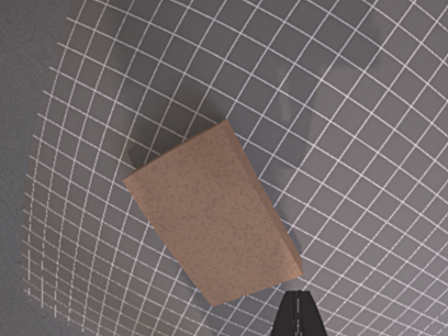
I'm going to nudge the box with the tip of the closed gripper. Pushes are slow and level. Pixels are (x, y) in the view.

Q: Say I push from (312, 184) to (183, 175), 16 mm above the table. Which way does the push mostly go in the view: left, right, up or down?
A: left

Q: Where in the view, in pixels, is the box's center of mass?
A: (216, 223)

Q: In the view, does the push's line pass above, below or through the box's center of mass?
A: Above it

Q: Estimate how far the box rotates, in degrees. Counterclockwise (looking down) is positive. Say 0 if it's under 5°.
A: 33
